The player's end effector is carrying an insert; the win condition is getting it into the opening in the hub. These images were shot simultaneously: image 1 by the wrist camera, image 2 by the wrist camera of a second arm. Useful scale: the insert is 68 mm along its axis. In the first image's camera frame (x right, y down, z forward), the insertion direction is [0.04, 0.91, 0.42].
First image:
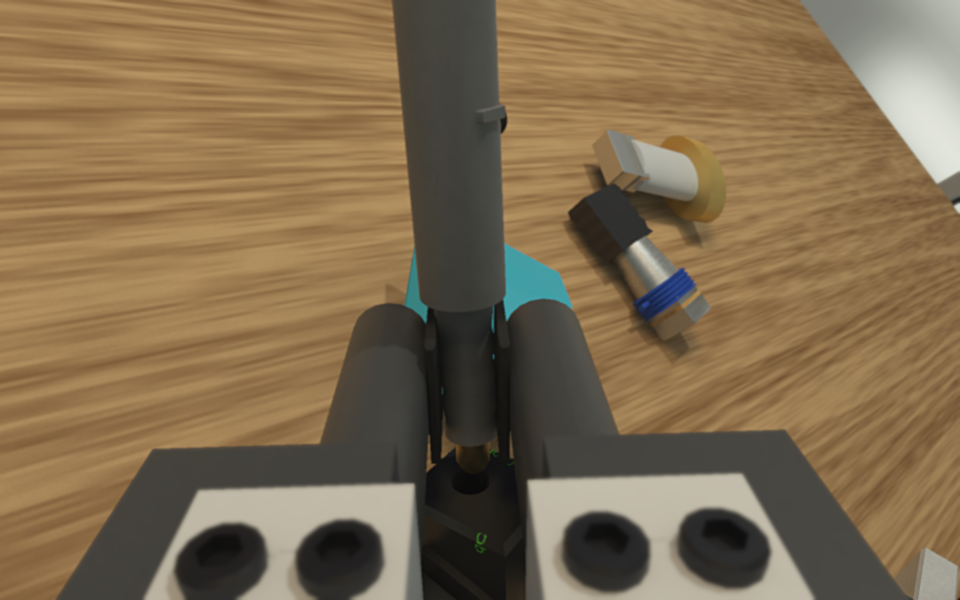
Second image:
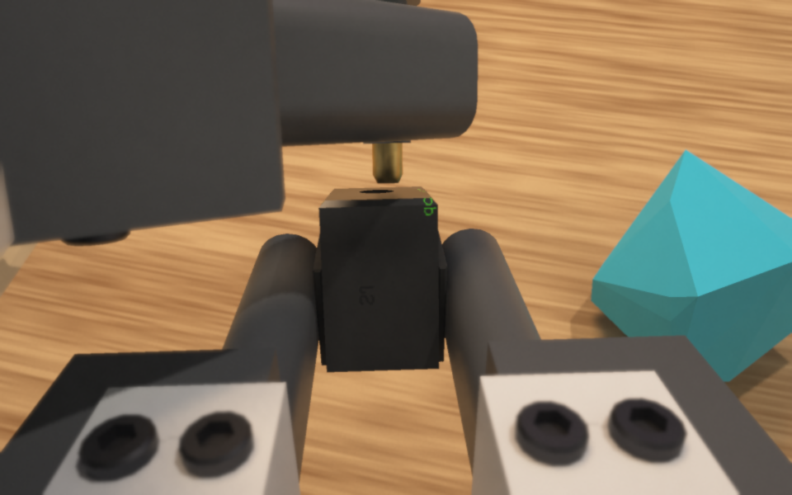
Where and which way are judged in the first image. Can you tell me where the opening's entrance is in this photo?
x=470, y=481
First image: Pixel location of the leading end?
x=473, y=465
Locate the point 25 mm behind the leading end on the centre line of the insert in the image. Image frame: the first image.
x=464, y=320
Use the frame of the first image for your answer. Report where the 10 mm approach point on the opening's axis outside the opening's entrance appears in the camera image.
x=468, y=427
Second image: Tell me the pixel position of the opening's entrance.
x=376, y=191
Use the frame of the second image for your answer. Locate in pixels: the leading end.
x=388, y=182
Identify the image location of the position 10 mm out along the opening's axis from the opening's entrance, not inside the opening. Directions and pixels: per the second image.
x=374, y=131
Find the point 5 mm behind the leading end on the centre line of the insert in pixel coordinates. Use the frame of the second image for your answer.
x=387, y=153
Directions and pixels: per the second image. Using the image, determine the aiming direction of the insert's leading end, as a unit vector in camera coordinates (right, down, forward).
[0.02, 0.99, 0.17]
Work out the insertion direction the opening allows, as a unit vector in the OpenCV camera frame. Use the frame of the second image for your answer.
[0.02, 0.98, 0.20]
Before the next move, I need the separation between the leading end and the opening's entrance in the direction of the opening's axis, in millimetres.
1
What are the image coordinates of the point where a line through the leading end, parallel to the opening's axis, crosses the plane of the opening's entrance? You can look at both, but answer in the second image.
x=388, y=190
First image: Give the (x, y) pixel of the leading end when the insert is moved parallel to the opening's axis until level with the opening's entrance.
x=474, y=472
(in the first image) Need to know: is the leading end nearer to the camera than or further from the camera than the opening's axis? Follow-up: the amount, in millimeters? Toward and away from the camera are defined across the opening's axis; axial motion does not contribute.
2 mm further
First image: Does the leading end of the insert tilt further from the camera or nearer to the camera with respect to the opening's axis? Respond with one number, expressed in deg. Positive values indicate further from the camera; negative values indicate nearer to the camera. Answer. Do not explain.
-1
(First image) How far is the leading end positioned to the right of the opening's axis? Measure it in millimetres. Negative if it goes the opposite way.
1
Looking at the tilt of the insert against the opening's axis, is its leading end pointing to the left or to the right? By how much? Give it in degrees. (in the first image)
1 degree right
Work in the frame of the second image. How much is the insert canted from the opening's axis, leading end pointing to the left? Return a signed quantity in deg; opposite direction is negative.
0
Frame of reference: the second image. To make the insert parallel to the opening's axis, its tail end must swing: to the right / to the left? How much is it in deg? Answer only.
0 degrees
